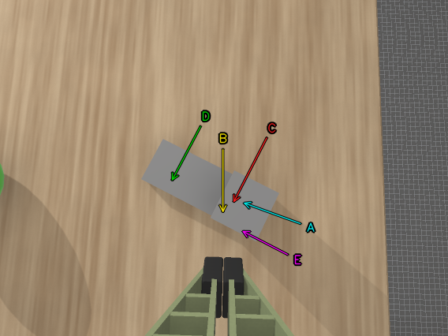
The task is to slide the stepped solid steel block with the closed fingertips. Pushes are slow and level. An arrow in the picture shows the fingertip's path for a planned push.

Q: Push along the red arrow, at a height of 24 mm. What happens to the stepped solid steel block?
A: It slides, and turns clockwise by about 30° (seen from above).
